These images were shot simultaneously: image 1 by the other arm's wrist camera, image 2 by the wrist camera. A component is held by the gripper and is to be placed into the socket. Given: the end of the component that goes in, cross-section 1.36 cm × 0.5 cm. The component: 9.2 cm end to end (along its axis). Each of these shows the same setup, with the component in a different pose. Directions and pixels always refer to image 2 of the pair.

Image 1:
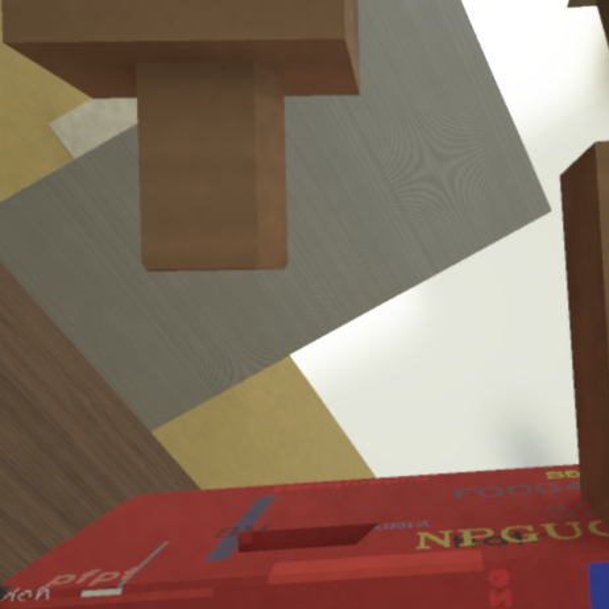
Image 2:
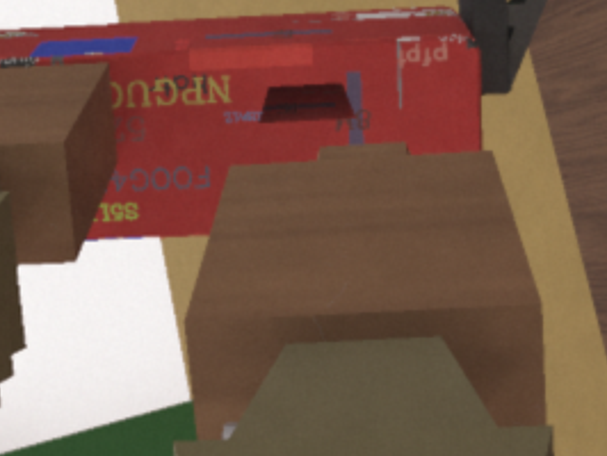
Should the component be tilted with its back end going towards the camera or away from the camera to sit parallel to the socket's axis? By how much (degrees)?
0.0°
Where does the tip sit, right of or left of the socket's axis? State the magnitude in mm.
right, 6.7 mm

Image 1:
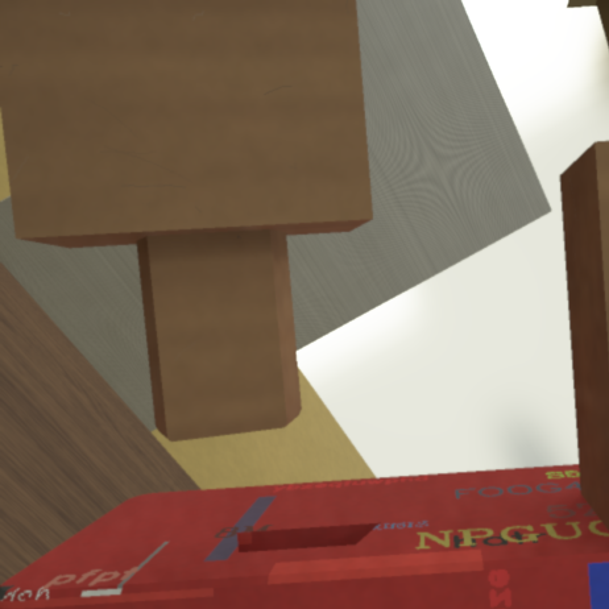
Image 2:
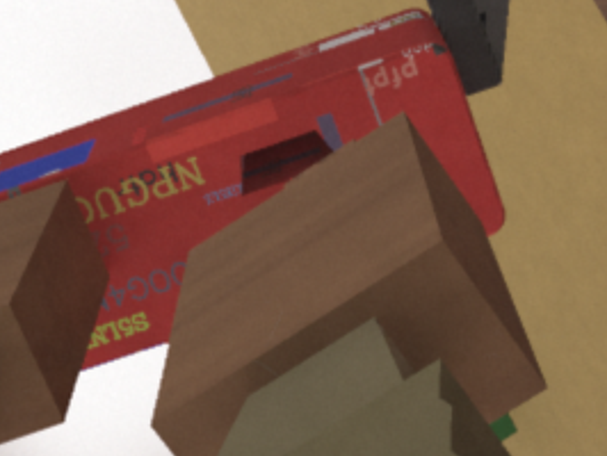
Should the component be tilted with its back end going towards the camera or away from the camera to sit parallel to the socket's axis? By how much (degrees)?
away, 2.2°
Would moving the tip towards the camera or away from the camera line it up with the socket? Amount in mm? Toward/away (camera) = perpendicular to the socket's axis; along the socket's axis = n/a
away, 1.9 mm
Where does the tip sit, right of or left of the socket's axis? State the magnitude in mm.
right, 5.6 mm

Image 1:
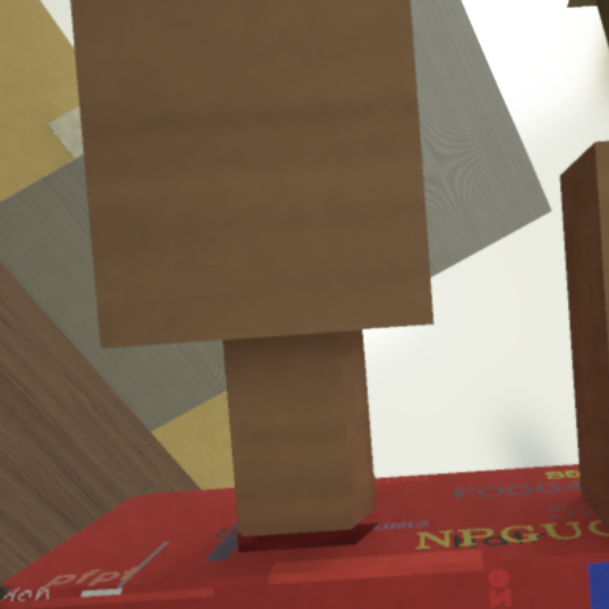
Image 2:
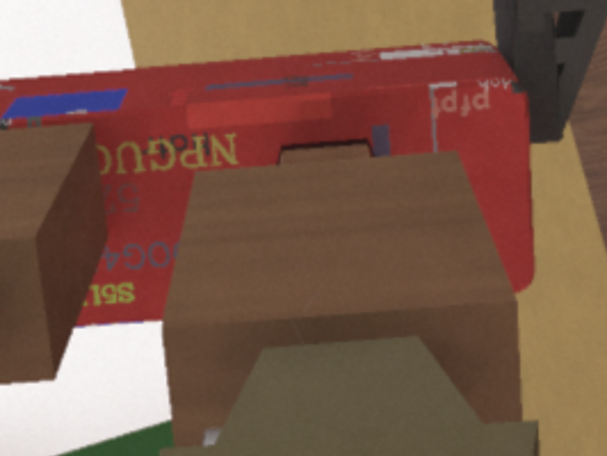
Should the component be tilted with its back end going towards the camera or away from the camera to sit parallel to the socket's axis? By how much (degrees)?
0.0°
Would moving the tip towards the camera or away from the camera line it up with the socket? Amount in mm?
0.0 mm
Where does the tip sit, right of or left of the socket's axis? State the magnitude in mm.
0.0 mm
